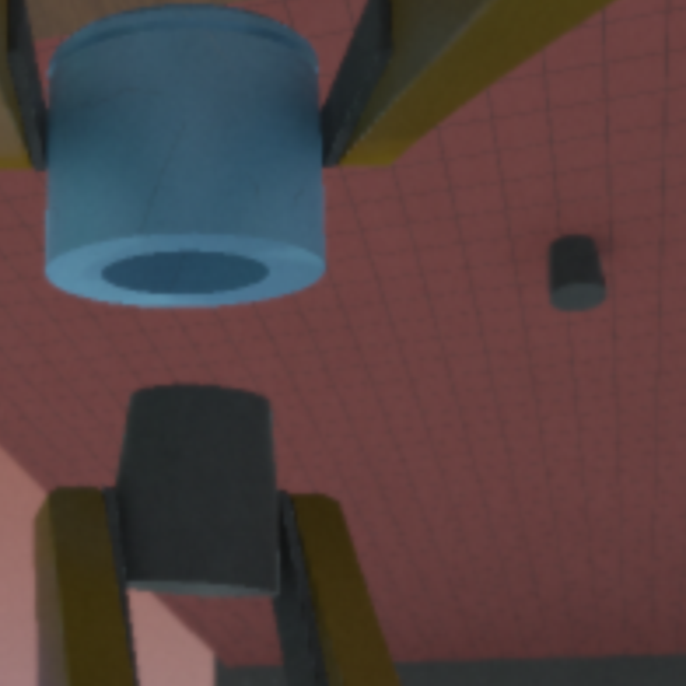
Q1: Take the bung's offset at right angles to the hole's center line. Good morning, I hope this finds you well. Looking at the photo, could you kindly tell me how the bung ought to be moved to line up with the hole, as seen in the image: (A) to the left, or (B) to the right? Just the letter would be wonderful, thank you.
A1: A

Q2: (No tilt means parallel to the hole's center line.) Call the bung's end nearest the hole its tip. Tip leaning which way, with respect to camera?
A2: Away from the camera.

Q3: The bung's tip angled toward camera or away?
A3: away

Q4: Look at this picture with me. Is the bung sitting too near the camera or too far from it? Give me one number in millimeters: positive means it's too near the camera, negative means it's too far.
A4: -5.2 mm

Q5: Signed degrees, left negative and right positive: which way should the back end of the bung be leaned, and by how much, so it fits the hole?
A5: +4°
